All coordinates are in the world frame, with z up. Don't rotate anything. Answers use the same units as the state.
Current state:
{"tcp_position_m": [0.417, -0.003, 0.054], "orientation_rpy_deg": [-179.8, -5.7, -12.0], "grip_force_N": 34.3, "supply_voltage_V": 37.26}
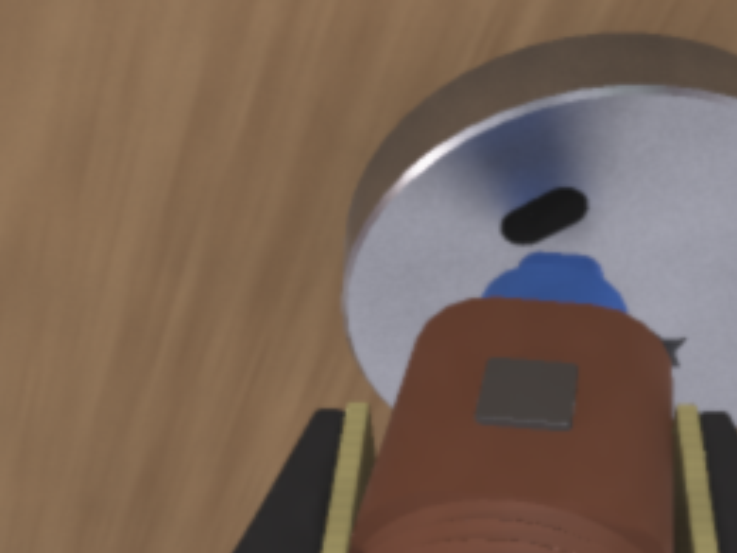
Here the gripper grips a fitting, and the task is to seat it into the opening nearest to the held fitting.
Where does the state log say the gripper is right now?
[0.417, -0.003, 0.054]
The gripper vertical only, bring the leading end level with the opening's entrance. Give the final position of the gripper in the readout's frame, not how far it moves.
[0.417, -0.003, 0.049]
